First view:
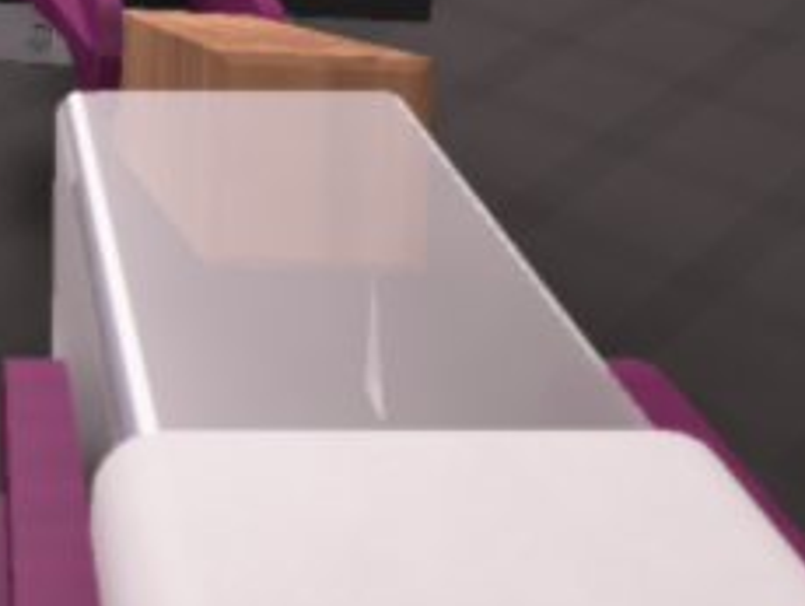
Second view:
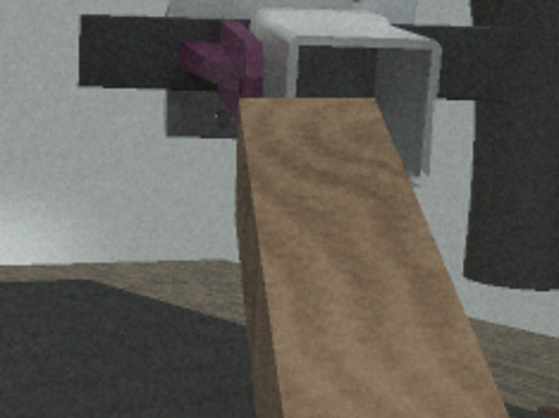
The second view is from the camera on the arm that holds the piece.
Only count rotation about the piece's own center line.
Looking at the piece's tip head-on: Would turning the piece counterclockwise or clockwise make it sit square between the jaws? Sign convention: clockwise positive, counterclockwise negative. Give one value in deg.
0
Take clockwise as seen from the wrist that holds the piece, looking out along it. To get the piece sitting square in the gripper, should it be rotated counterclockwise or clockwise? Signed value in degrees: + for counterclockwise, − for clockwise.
0
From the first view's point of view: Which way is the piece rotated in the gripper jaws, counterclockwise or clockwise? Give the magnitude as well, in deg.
0°
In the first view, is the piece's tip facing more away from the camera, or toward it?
toward
